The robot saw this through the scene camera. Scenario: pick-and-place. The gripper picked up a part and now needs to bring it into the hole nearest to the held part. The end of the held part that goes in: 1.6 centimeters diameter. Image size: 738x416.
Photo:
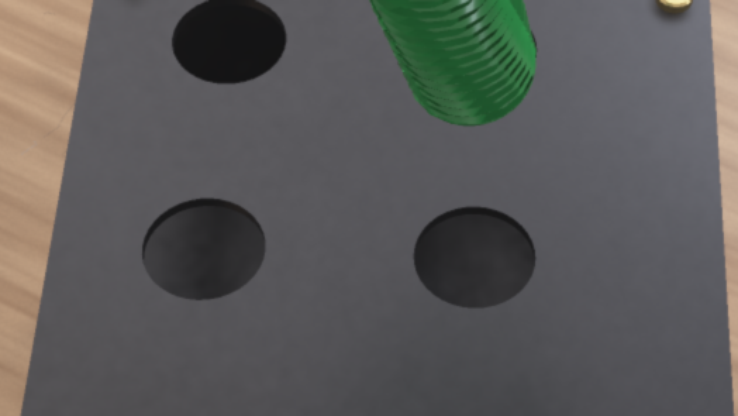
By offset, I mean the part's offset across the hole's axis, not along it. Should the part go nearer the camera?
Yes
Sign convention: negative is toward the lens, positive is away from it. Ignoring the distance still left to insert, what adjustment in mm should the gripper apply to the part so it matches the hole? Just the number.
-3.1
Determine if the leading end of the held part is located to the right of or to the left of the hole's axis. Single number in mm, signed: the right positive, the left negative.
-0.9
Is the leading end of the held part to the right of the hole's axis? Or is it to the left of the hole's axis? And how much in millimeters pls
left, 0.9 mm
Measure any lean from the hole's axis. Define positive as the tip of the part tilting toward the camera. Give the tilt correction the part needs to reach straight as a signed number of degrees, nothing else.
18
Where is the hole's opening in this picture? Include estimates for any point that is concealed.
(474, 256)
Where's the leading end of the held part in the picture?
(472, 66)
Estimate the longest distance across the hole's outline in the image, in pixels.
122 px
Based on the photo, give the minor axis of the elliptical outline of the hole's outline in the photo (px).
101 px
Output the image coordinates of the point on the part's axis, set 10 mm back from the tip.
(460, 33)
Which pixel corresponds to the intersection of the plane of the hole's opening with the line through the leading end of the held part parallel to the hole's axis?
(468, 237)
